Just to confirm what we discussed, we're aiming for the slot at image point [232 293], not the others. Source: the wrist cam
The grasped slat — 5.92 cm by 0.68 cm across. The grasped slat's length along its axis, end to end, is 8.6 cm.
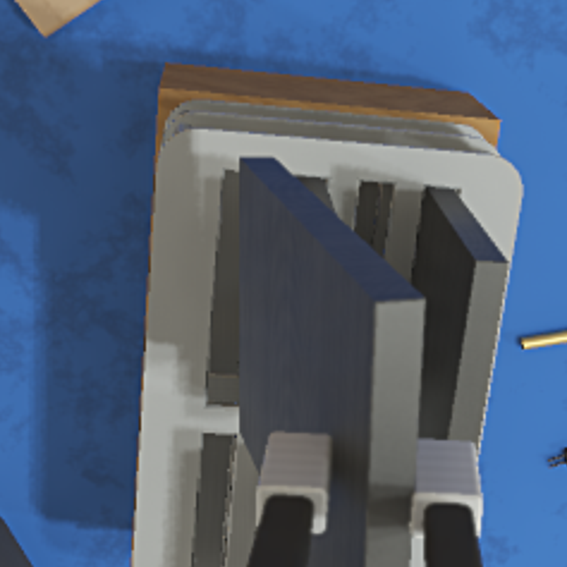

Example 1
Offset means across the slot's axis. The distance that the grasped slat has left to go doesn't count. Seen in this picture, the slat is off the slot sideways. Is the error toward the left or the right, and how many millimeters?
Toward the right, 4.9 mm
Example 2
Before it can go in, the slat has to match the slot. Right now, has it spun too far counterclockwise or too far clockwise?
counterclockwise
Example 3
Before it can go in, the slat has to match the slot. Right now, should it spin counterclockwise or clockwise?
clockwise
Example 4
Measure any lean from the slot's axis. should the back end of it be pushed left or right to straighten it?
left
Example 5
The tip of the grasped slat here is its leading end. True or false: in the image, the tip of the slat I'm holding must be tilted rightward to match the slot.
True
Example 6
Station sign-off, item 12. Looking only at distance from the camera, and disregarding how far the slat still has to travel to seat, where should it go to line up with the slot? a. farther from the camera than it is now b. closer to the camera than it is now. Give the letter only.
a
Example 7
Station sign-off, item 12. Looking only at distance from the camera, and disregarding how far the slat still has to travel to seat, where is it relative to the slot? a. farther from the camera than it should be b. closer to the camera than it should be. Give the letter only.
b
